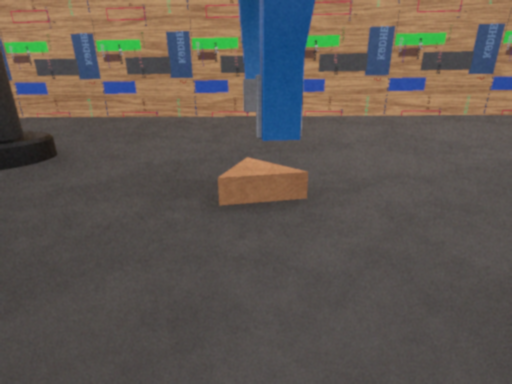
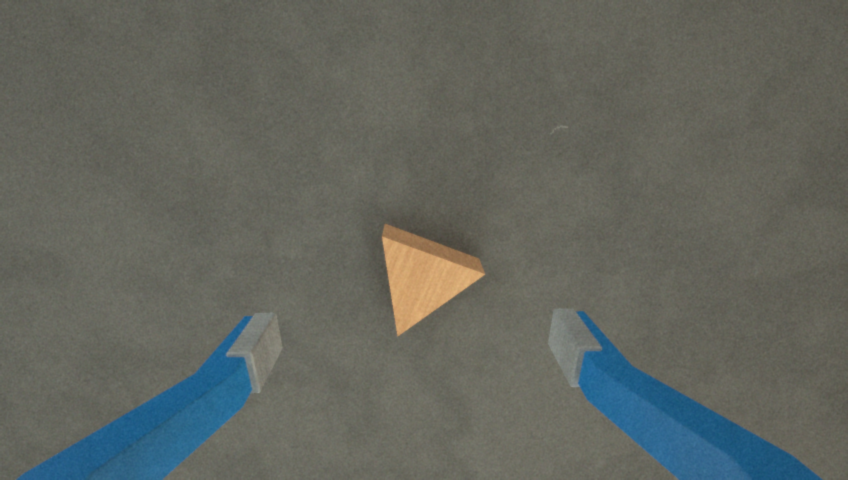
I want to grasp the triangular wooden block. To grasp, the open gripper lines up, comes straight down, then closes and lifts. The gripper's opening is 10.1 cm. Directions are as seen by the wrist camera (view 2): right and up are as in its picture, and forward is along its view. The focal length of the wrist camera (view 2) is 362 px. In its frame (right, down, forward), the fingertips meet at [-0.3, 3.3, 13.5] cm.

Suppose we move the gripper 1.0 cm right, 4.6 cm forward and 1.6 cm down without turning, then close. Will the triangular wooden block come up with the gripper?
No
